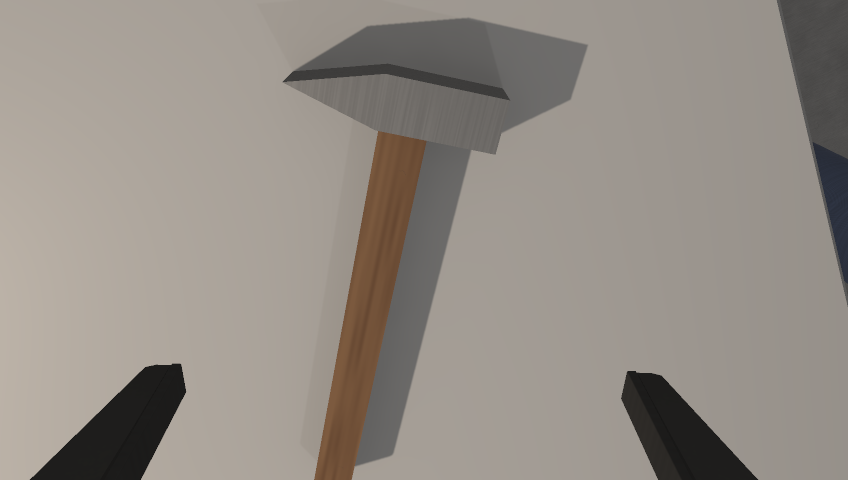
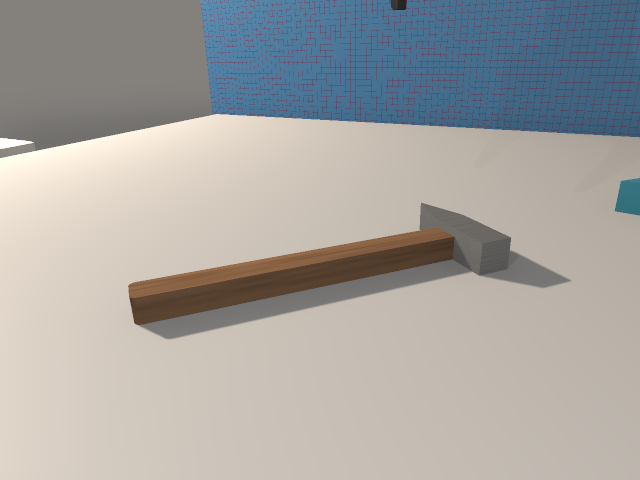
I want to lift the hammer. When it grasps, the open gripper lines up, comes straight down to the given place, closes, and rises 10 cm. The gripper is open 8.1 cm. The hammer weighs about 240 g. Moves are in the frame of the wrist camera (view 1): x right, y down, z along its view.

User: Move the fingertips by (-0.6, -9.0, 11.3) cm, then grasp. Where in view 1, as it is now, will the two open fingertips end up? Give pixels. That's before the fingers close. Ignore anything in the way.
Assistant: (289, 64) and (506, 70)

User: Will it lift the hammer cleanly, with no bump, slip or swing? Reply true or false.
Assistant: false
